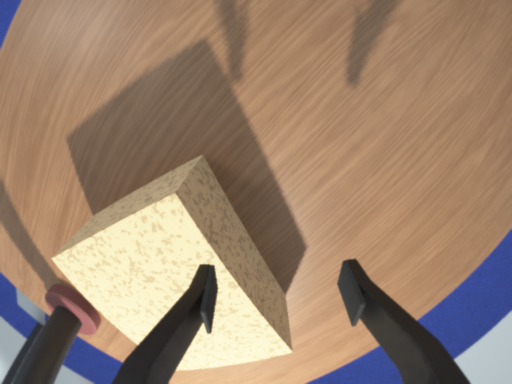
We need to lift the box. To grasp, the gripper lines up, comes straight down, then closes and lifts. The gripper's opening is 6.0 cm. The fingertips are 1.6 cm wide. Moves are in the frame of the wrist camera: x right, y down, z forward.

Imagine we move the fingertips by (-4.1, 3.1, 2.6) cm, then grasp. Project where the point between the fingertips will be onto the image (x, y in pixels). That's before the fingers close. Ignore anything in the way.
(208, 306)

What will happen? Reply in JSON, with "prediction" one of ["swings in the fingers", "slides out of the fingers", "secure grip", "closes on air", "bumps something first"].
{"prediction": "closes on air"}

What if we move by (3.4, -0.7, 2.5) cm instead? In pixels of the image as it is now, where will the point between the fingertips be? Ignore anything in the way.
(333, 248)

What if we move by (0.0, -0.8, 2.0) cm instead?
(276, 249)

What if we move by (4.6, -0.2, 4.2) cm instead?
(342, 249)

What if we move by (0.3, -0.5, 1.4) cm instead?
(282, 259)

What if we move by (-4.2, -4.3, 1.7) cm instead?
(198, 185)

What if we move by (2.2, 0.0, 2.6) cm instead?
(312, 261)

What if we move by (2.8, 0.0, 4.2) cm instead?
(316, 253)

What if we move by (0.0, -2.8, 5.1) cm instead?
(272, 209)
